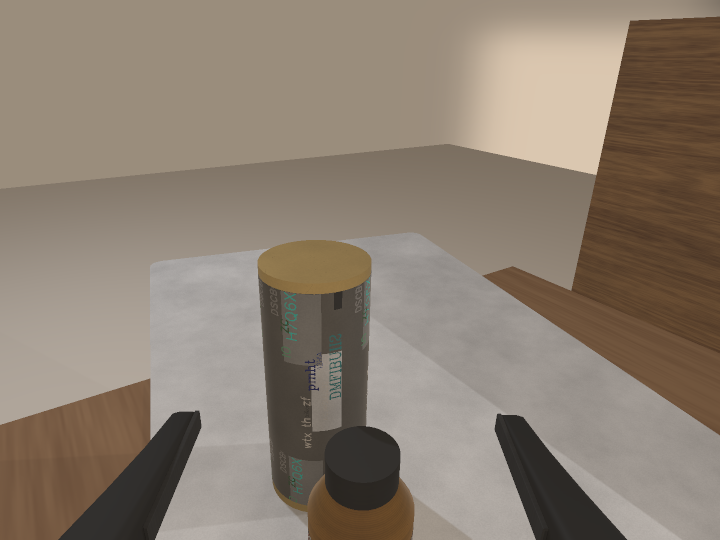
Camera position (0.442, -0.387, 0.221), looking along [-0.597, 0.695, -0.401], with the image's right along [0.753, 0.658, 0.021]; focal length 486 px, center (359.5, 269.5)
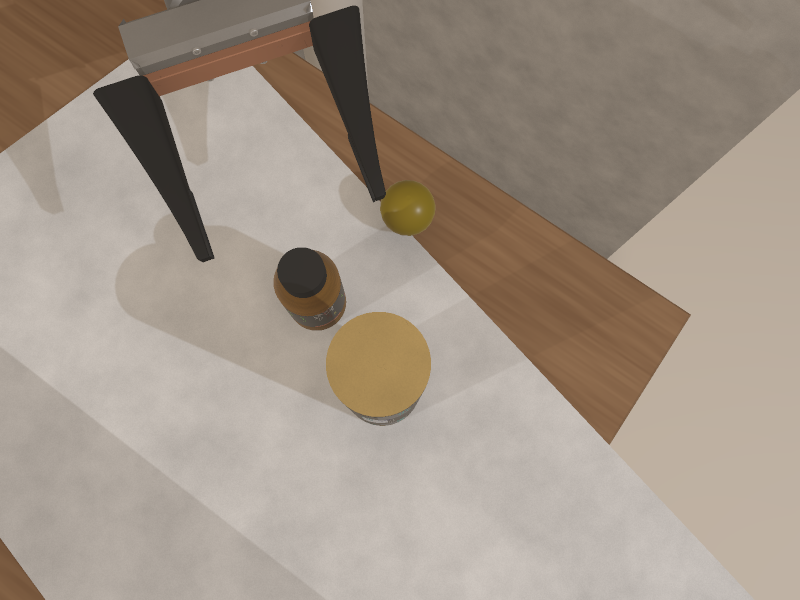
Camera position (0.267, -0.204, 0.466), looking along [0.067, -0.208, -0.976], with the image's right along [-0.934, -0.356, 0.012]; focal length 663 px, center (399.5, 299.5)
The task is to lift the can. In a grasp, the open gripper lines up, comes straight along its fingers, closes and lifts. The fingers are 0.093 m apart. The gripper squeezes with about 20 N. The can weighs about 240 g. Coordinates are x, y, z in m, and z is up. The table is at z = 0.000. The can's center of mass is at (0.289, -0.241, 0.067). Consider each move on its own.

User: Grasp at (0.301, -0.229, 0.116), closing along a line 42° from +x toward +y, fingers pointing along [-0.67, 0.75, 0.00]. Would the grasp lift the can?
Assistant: Yes.

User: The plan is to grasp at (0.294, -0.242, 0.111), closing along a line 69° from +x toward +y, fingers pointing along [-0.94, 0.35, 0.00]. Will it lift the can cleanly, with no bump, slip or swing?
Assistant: Yes

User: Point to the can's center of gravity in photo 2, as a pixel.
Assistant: (380, 377)

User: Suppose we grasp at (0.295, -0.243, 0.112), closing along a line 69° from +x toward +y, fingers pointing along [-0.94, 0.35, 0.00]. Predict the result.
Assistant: It's held firmly, and lifts cleanly.
